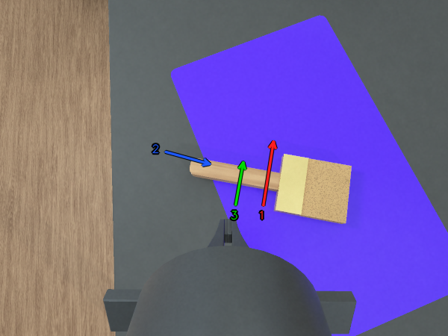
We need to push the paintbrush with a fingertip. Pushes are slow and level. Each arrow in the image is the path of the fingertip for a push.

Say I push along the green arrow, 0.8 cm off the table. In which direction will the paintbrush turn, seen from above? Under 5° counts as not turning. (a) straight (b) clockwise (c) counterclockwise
b
